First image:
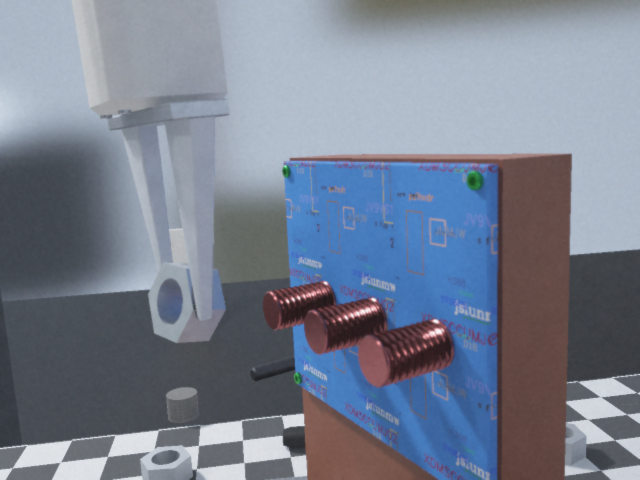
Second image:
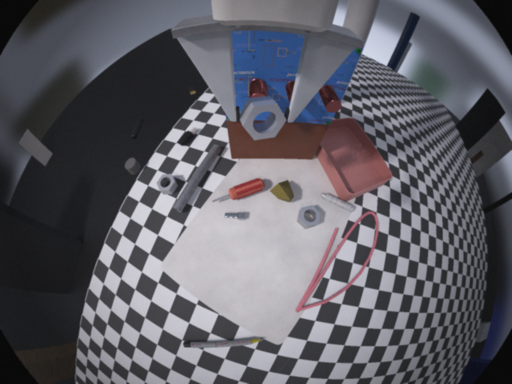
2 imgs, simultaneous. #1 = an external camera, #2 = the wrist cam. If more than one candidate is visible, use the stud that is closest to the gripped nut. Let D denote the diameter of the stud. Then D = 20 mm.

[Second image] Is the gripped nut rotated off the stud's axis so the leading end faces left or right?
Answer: left
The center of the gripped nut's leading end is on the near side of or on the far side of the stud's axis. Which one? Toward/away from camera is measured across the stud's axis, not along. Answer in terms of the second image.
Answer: near side
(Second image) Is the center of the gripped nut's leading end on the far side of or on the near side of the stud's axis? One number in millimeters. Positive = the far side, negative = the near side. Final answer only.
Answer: -11
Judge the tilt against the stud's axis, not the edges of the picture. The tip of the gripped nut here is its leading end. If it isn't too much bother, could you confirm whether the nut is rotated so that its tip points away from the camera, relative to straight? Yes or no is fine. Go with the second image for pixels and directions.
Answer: Yes
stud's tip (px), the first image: (270, 311)
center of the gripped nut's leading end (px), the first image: (202, 301)
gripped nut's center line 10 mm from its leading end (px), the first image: (183, 301)
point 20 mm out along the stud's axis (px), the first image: (232, 318)
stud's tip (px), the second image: (258, 100)
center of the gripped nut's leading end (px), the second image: (259, 113)
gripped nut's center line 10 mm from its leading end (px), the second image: (262, 118)
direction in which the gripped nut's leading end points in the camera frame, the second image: [-0.27, -0.77, 0.58]
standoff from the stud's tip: 34 mm
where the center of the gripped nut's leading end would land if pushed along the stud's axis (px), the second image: (258, 92)
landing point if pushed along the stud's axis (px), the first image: (268, 289)
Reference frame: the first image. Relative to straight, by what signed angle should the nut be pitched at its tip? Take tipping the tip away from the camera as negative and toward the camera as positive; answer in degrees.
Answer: +17.6°
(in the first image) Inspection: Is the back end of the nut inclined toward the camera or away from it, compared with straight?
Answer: The back end is inclined 17.6° toward the camera.
